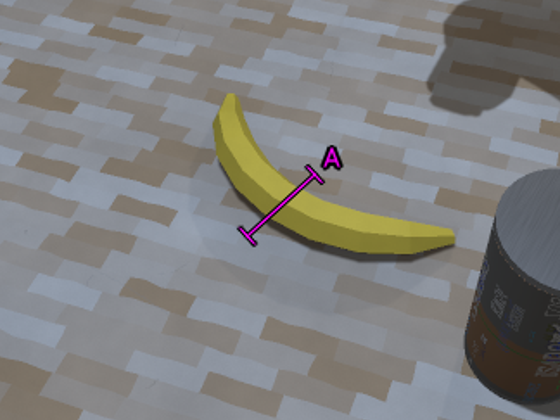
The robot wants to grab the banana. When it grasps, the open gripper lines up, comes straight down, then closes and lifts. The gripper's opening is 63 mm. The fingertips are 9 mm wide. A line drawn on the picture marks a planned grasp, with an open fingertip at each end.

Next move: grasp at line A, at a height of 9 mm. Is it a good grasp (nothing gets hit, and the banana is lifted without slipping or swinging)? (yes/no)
yes
